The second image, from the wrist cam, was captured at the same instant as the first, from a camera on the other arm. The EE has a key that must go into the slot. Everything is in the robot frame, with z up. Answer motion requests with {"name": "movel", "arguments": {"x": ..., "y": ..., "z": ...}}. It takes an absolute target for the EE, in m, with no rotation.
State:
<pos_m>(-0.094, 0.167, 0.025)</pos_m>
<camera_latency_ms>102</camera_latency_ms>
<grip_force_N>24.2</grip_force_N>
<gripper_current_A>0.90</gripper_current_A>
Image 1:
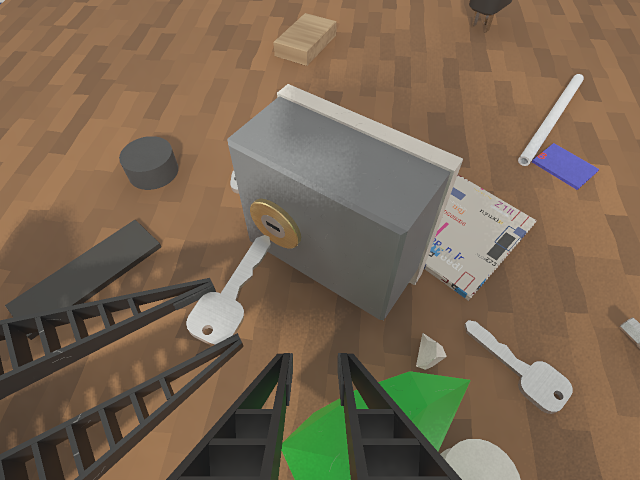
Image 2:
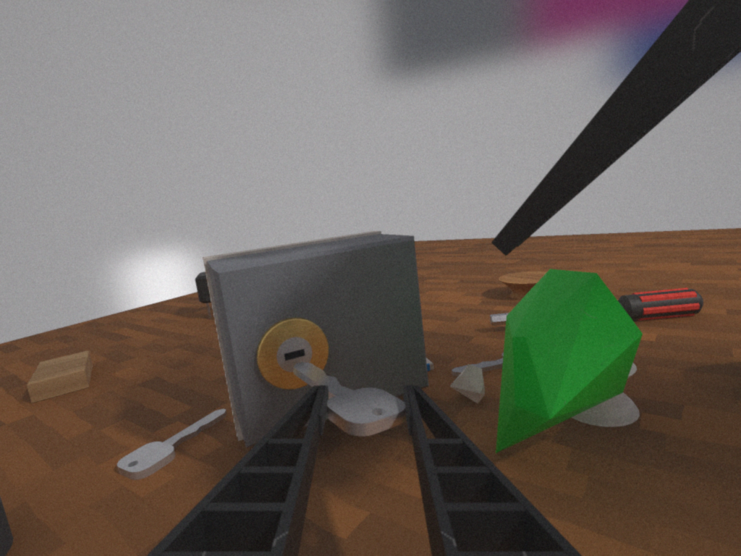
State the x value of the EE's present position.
-0.094 m
